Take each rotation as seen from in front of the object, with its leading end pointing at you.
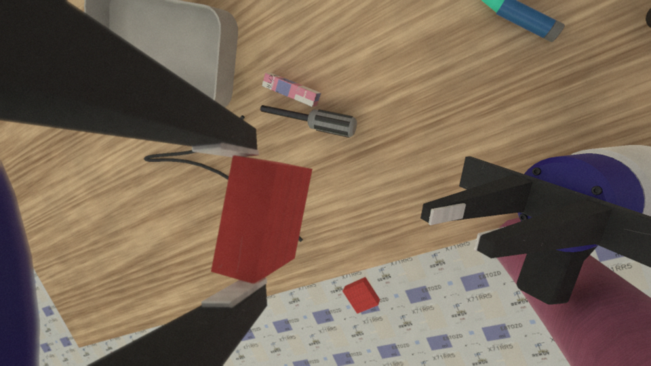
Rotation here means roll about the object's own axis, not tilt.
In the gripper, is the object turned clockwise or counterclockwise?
Counterclockwise

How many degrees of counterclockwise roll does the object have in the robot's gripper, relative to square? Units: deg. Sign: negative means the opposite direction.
15
